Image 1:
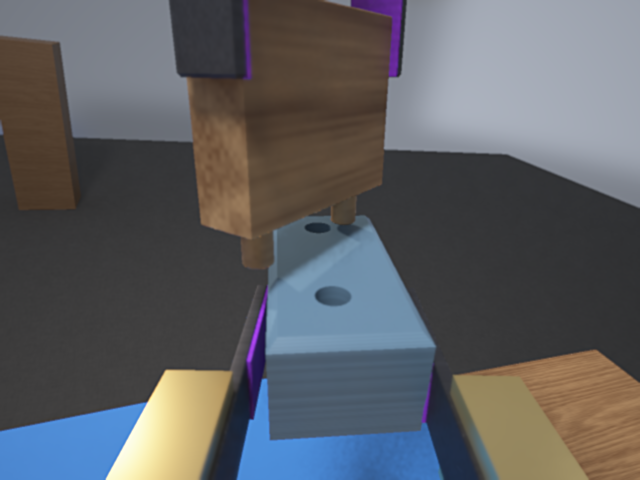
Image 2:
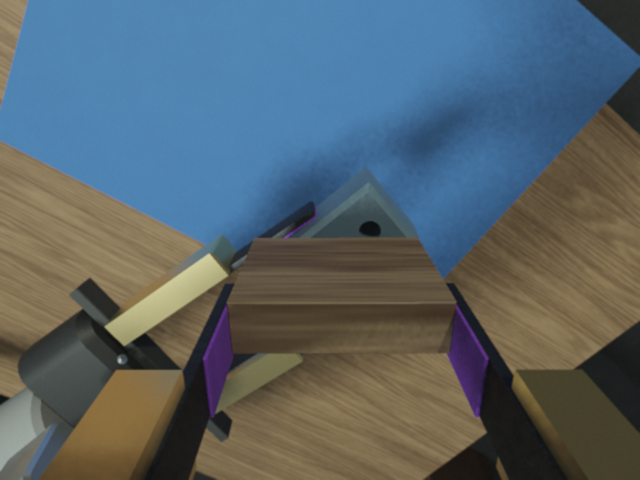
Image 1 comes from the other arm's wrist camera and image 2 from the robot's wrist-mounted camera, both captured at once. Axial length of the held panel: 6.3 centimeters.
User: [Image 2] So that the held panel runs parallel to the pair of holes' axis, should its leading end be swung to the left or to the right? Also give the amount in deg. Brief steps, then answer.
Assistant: Leading end at (334,246)
50 mm back along its center line: (339,306)
If it were straight, that would be at (332,312)
The difference has a component of 6.7 px to the right
At about 3.23 px/mm, that's 6.7 / 3.23 = 2.1 mm
Its back end leans asin(2.1 / 50) = 2° that way, so its leading end points to the left
Answer: 2° right

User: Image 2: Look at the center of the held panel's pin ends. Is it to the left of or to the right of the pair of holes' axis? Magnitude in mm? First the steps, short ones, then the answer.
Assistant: Leading end at (334,246), pair of holes at (331,259)
Gap along the axis ≈ 2.6 mm
Pushed straight in, it lands at (335,243)
Its miss has a component of 2.6 px to the right
Scale that way ≈ 2.33 px/mm
Offset = 2.6 / 2.33 = 1.1 mm
Answer: 1.1 mm right

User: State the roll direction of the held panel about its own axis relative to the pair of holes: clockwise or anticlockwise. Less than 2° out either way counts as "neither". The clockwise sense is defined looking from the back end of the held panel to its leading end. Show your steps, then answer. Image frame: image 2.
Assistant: Across its leading end, its midline runs from (275,246) to (394,245)
Matched to the pair of holes, that would run from (290,281) to (382,208)
So it's rolled about 41° clockwise
Answer: clockwise

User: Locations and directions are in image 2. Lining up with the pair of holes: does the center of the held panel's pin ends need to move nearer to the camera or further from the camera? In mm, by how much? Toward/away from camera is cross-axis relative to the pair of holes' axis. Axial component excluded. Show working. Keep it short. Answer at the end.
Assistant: Image 2: leading end at (334,246), pair of holes at (331,259)
Image 1: leading end at (306,240), pair of holes at (324,256)
Let g be the gap along the axis, d the offset away from image 2's camera, and s the offset to the right in image 2
s ≈ 1.1 mm
In image 2 it looks -5.8 mm out along the axis: 0.45 g + 0.9 d - 0.01 s = -5.8
In image 1 it looks 4.8 mm out along the axis: 0.89 g - 0.27 d + 0.38 s = 4.8
Solving: g = 2.6 mm, d = -7.7 mm
Answer: 7.7 mm further

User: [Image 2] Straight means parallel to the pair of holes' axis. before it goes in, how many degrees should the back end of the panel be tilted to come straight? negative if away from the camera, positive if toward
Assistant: -3°

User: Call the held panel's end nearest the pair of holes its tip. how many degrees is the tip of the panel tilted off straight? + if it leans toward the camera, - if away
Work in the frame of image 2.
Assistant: -3°
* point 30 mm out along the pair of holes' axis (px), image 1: (327,155)
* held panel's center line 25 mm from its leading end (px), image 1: (305,157)
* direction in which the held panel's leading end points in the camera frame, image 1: [-0.01, 0.93, 0.37]
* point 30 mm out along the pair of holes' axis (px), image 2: (329,296)
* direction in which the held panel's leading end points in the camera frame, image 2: [0.01, -0.36, 0.93]
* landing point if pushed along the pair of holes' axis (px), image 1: (306,247)
